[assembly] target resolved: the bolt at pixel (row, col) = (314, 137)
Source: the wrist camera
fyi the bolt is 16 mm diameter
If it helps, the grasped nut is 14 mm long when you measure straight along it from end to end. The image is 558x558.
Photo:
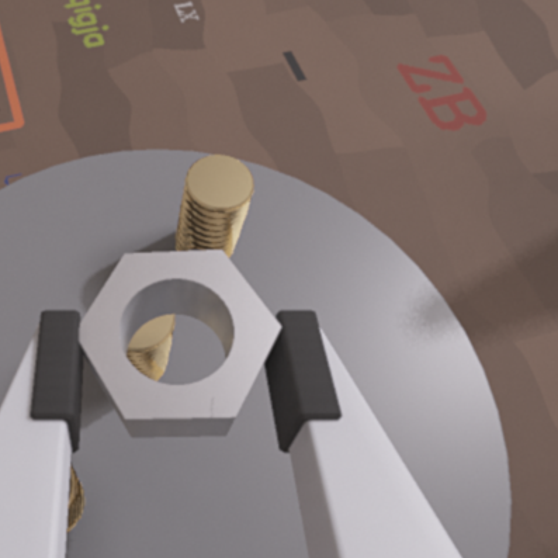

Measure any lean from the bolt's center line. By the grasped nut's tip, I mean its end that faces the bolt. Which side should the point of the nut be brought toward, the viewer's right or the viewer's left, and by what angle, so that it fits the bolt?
The viewer's left, 4.1°
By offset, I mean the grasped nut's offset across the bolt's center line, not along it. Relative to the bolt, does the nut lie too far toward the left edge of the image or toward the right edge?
It lies too far toward the right edge.
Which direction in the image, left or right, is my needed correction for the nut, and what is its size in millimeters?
Left, 8.0 mm
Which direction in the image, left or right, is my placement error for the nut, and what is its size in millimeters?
Right, 8.0 mm
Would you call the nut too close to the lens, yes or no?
Yes
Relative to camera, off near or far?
Near
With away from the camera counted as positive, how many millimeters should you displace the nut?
13.6 mm
